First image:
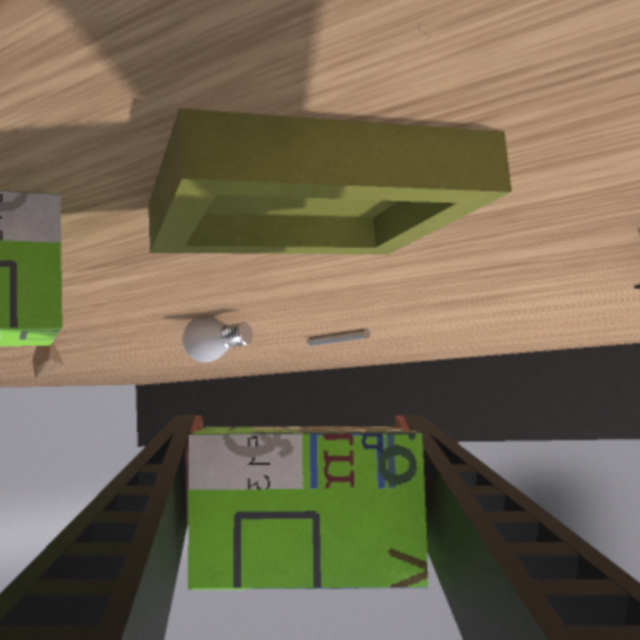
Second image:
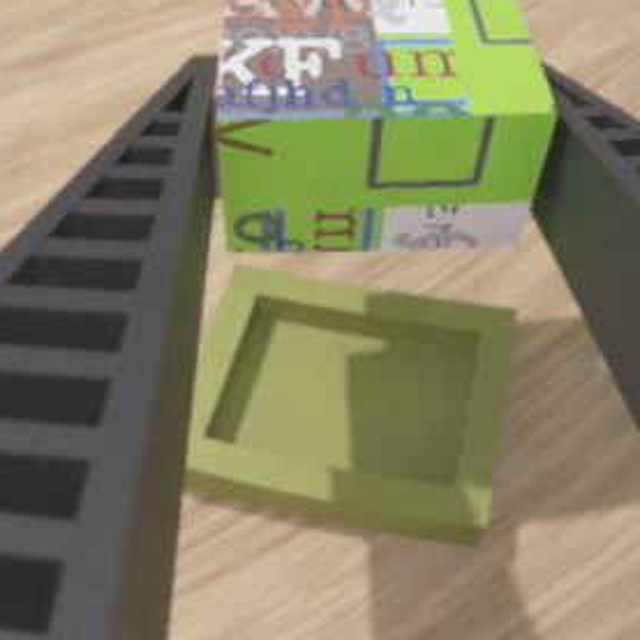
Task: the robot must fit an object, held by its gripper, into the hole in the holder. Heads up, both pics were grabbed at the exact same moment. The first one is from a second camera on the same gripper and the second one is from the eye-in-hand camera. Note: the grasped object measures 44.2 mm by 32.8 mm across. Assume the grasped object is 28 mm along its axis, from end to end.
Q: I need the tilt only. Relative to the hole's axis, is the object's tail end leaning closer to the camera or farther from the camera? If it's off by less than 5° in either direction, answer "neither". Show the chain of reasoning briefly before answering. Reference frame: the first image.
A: Leading end at (300, 429)
20 mm back along its center line: (302, 525)
If it were straight, that would be at (307, 525)
The difference has a component of 0.3 px closer to the camera
At about 0.98 px/mm, that's 0.3 / 0.98 = 0.3 mm
Its tail end leans asin(0.3 / 20) = 1° that way, so its leading end points farther from the camera
=> neither
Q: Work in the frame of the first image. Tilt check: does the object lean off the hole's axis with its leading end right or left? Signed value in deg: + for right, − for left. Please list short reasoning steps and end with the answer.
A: Leading end at (300, 429)
20 mm back along its center line: (302, 525)
If it were straight, that would be at (307, 525)
The difference has a component of 5.1 px left
At about 4.74 px/mm, that's 5.1 / 4.74 = 1.1 mm
Its tail end leans asin(1.1 / 20) = 3° that way, so its leading end points right
=> 3
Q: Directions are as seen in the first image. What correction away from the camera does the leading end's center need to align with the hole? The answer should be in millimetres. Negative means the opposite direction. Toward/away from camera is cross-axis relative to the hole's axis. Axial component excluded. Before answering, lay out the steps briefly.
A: The first image: leading end at (300, 429), hole at (310, 226)
The second image: leading end at (366, 172), hole at (347, 386)
Let g be the gap along the axis, d the offset away from the first image's camera, and s the offset to the right in the first image
s ≈ -5.0 mm
In the first image it looks 43.3 mm out along the axis: 0.96 g + 0.26 d + 0.01 s = 43.3
In the second image it looks 34.6 mm out along the axis: 0.49 g + 0.87 d - 0.12 s = 34.6
Solving: g = 40.8 mm, d = 16.1 mm
=> -16.1
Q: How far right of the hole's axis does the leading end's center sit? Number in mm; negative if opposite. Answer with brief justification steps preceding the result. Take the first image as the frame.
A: Leading end at (300, 429), hole at (310, 226)
Gap along the axis ≈ 40.4 mm
Pushed straight in, it lands at (288, 247)
Its miss has a component of 23.6 px left
Scale that way ≈ 4.74 px/mm
Offset = 23.6 / 4.74 = 5.0 mm
=> -5.0
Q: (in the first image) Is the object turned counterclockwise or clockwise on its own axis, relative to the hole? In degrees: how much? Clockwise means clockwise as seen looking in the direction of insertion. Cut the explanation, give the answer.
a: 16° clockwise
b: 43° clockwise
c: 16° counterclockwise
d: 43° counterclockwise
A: c
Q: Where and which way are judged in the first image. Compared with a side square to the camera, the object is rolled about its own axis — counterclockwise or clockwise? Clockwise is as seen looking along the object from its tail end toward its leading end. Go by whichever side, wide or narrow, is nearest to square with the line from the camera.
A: clockwise
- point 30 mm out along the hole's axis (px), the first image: (321, 377)
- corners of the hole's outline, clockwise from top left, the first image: (216, 194), (457, 202), (376, 247), (184, 245)
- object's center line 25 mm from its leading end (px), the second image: (377, 53)
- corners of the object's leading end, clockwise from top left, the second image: (233, 104), (480, 101), (517, 245), (226, 253)
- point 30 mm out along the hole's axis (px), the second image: (349, 295)
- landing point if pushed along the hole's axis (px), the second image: (362, 311)
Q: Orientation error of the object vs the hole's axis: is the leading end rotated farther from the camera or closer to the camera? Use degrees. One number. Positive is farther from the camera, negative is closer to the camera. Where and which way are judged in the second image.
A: 0
